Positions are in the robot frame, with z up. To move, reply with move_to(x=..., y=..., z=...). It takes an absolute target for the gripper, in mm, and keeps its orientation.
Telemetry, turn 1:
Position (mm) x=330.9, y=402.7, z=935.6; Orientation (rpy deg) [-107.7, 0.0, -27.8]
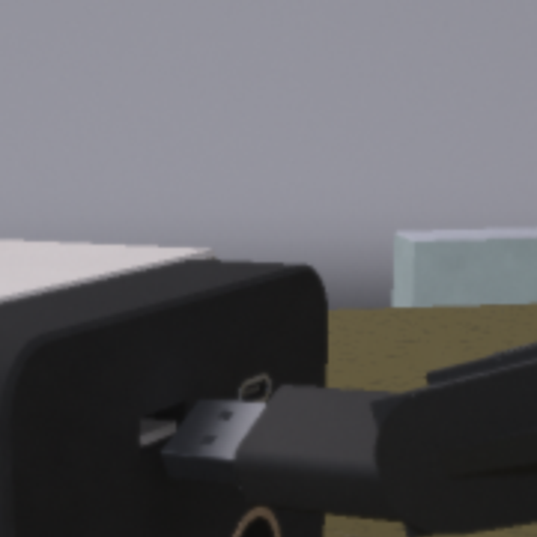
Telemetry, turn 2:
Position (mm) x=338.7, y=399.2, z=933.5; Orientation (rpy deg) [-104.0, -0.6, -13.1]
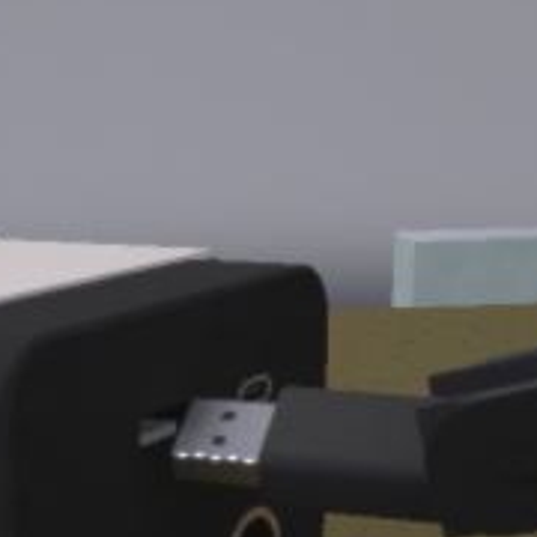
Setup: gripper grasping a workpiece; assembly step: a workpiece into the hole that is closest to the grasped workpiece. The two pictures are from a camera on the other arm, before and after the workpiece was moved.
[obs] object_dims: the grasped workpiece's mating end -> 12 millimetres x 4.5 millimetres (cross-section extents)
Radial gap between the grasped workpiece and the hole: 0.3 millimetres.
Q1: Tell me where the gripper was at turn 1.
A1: x=330.9, y=402.7, z=935.6
